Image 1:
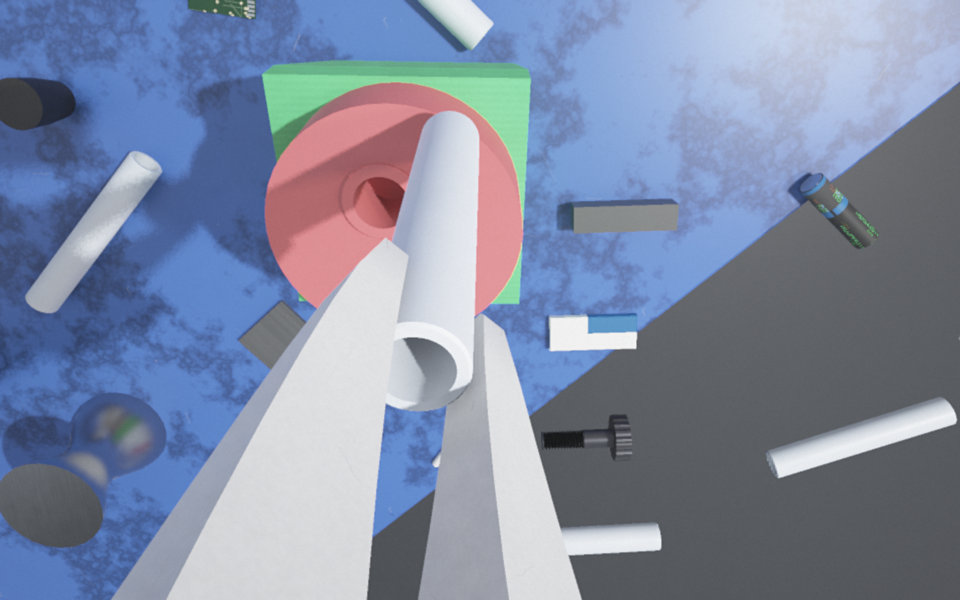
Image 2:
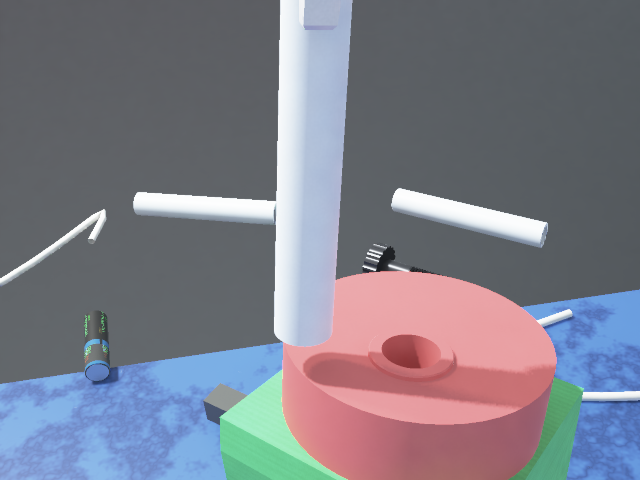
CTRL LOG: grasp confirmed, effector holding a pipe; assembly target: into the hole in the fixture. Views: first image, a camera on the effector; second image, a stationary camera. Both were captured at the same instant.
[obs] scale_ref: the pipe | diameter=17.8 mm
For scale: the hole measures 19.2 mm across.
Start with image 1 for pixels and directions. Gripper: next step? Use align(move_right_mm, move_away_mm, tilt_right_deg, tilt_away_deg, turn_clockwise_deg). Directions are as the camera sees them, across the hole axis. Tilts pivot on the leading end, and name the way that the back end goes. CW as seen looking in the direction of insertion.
align(-16.1, 32.0, 0, 0, 0)
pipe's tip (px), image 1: (450,140)
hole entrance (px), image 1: (381,203)
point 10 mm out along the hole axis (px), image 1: (377,215)
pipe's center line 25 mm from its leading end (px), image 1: (445,169)
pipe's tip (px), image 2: (303,330)
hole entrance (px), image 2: (411,350)
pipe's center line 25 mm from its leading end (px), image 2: (306,257)
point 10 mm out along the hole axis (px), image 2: (414,324)
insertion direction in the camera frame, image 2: [-0.05, 0.89, 0.45]
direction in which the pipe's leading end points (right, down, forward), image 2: [-0.05, 0.89, 0.45]
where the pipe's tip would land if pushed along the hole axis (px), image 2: (301,360)
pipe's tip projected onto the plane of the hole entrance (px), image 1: (451,128)
